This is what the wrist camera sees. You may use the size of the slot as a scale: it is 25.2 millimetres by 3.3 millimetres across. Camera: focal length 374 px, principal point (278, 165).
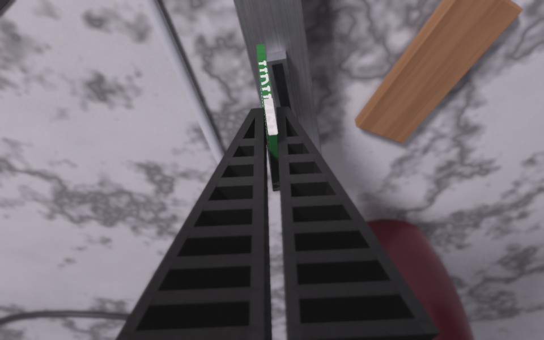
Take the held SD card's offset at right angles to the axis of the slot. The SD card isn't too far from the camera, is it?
No, it isn't.
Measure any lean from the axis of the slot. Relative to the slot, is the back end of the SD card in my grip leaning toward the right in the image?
Yes
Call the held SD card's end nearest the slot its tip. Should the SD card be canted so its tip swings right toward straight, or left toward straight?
Right
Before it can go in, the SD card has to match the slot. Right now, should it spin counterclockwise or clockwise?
counterclockwise
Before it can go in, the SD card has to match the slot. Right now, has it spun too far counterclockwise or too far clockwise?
clockwise
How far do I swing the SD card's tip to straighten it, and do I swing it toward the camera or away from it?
9°, away from the camera
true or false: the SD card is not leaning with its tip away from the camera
true
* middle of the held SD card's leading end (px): (262, 78)
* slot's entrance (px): (284, 98)
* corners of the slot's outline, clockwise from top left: (271, 64), (282, 63), (295, 128), (285, 129)
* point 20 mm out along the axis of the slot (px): (286, 139)
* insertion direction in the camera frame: [-0.02, -0.70, 0.71]
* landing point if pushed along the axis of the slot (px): (262, 71)
